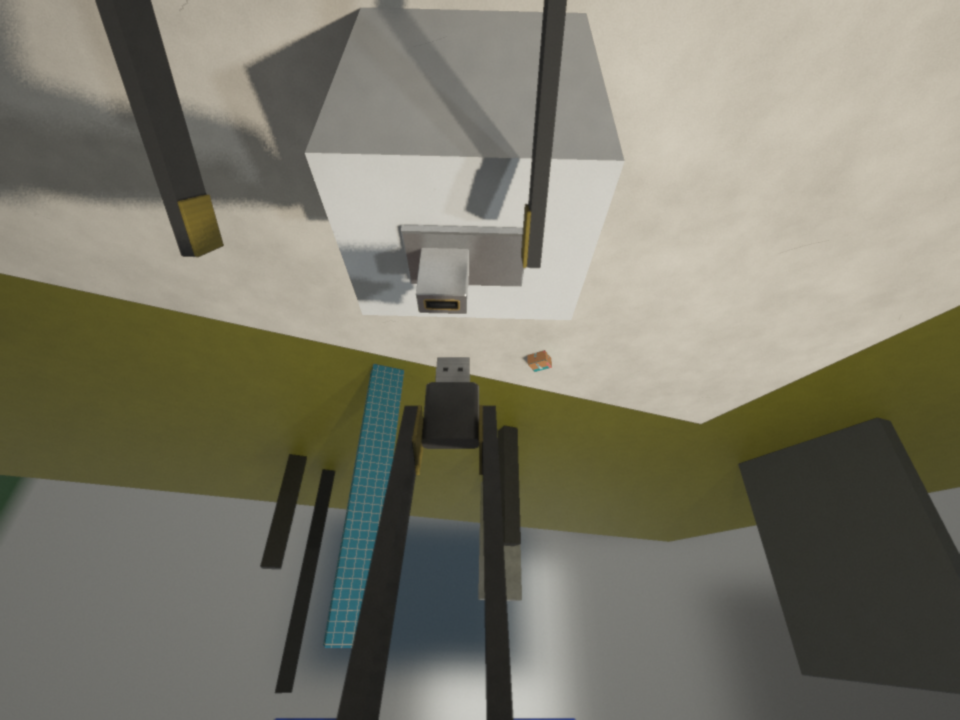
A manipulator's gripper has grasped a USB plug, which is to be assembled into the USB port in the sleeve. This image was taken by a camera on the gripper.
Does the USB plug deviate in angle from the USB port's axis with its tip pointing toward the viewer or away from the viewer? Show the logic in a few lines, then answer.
If it were straight, the USB plug would be seen about 58° from end-on
It's seen about 52° from end-on
Its rear end leans 58 - 52 = 6° toward the viewer, so its tip points away from the viewer
So: Away
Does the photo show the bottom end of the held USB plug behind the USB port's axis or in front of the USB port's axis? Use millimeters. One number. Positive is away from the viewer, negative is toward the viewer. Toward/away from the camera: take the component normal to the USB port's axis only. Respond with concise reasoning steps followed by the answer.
Tip at (453, 360), USB port at (441, 304)
Gap along the axis ≈ 20.7 mm
Pushed straight in, it lands at (456, 315)
Its miss has a component of 9.7 px away from the viewer
Scale that way ≈ 1.63 px/mm
Offset = 9.7 / 1.63 = 6.0 mm
So: 6.0
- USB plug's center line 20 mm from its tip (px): (451, 407)
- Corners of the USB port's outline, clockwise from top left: (425, 300), (458, 300), (458, 309), (426, 308)
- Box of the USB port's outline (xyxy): [425, 300, 458, 309]
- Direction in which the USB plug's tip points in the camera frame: [0.00, -0.80, 0.60]
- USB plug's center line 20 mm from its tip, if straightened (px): (450, 410)
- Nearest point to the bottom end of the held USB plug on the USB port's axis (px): (438, 350)
